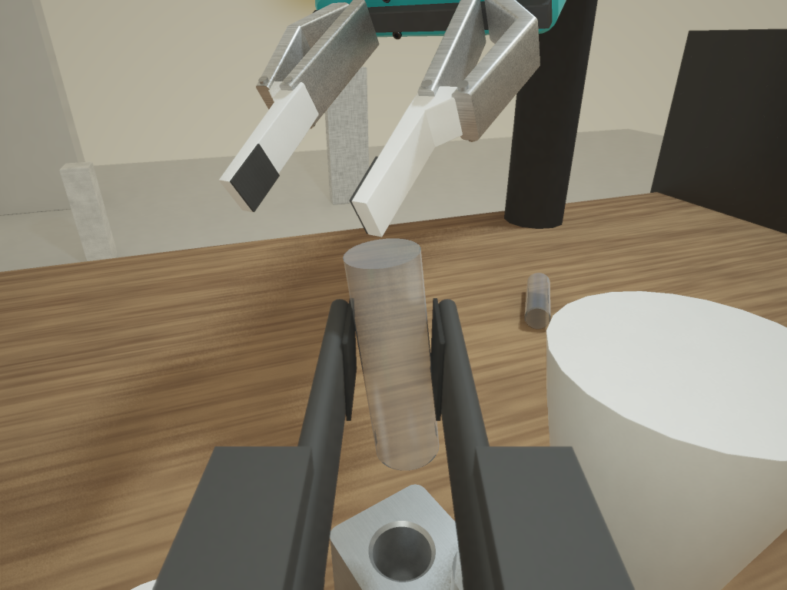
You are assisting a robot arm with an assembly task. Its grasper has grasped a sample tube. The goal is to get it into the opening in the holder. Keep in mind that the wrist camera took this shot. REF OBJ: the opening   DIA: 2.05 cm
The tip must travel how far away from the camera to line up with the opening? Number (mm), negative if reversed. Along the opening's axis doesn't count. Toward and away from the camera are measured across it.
-3
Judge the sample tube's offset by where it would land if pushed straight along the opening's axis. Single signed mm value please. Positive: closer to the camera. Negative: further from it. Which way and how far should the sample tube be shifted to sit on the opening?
3
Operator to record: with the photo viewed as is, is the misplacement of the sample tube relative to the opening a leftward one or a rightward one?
Rightward
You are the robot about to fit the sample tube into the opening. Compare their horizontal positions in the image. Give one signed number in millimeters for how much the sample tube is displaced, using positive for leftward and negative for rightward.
-1 mm
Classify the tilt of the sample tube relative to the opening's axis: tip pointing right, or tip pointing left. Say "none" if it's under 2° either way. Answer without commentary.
right
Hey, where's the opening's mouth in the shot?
[402, 549]
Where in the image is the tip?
[407, 448]
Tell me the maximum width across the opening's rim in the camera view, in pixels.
59 px
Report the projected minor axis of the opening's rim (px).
54 px
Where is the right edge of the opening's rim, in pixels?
[431, 550]
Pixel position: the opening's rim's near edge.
[401, 578]
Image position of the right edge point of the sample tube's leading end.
[436, 446]
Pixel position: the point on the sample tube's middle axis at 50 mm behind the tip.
[389, 308]
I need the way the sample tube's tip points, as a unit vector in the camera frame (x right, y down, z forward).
[0.11, 0.89, 0.45]
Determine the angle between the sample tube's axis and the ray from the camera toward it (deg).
46°
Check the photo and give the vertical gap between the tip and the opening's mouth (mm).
43 mm
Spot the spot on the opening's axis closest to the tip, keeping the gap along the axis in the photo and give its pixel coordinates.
[403, 456]
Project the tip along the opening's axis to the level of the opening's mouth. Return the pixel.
[406, 541]
